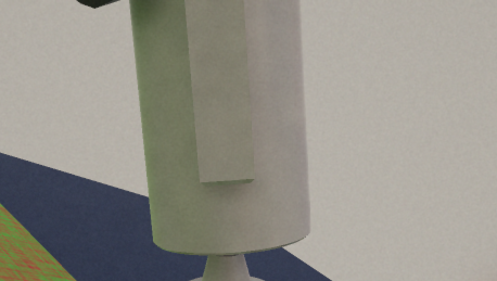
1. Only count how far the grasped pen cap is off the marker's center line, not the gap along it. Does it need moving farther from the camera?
Yes.

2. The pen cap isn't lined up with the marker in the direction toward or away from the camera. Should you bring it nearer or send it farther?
Farther

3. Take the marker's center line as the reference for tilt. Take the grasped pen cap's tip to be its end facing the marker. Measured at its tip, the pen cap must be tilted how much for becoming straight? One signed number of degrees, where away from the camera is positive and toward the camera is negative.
+4°

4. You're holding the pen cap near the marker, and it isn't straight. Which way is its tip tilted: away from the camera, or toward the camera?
toward

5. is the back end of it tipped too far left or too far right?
left

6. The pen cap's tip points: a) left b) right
b

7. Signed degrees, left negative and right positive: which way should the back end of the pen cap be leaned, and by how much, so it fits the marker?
+4°

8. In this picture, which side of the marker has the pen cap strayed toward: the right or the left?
It has strayed toward the right.
